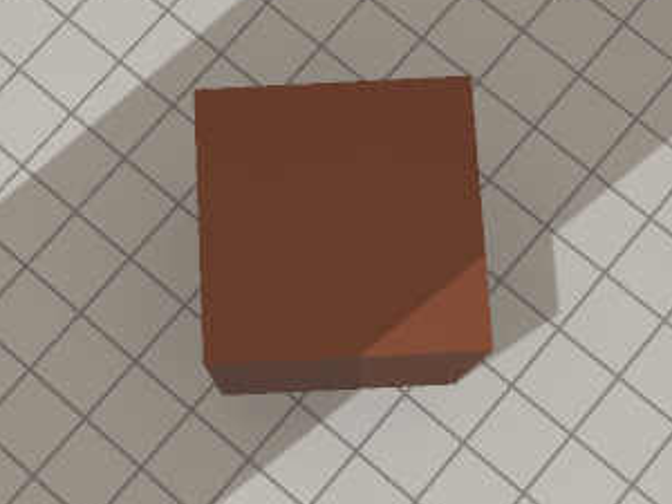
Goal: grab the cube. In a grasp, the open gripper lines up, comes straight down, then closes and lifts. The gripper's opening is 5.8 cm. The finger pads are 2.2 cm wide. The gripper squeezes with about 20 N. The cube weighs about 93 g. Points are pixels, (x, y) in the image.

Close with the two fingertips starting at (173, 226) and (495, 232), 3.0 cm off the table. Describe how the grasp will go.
It's held firmly, and lifts cleanly.
